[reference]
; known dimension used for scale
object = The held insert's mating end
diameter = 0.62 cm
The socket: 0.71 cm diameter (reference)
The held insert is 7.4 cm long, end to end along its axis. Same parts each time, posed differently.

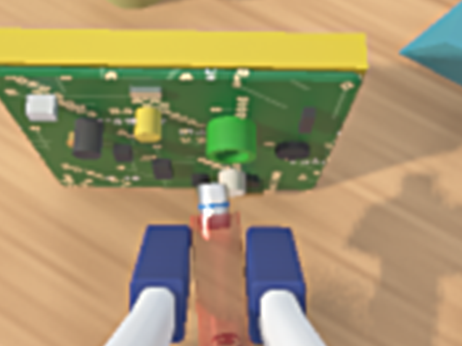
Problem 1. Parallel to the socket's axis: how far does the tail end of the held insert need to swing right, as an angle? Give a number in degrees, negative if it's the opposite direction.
-6.1
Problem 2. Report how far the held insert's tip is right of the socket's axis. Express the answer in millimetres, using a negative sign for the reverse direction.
-4
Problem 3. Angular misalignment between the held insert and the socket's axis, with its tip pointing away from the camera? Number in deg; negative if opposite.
-15.0
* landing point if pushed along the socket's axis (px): (212, 157)
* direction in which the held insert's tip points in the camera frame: [-0.09, -0.98, 0.15]

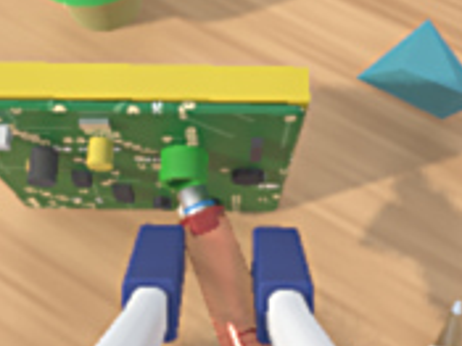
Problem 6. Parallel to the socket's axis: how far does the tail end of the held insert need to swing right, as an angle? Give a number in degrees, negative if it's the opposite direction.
-21.9
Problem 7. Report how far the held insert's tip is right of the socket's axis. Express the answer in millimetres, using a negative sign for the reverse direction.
2
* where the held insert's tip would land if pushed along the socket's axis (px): (191, 182)
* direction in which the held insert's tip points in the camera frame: [-0.35, -0.86, 0.37]
